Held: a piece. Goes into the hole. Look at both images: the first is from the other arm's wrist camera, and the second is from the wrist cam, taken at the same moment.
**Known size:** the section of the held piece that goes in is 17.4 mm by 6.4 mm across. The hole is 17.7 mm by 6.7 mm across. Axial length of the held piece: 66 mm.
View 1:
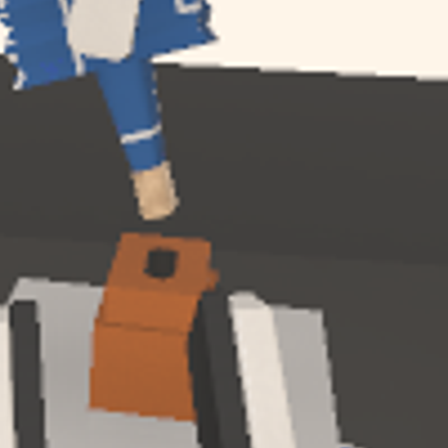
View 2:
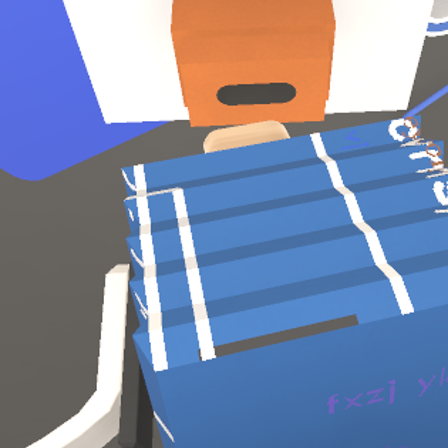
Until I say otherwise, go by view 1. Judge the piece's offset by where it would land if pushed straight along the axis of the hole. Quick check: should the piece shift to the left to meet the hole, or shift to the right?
It should shift to the right.
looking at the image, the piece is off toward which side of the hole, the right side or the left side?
the left side
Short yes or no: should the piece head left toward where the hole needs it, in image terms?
No
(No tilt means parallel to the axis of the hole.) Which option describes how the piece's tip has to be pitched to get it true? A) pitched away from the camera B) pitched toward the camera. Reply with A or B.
A
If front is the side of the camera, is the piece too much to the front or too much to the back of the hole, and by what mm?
Too much to the front, 3 mm.
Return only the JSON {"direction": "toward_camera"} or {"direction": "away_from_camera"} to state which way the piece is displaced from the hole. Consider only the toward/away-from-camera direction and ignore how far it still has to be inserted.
{"direction": "toward_camera"}
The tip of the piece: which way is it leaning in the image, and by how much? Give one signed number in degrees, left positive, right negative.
-17.9°
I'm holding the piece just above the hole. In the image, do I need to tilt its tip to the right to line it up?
No
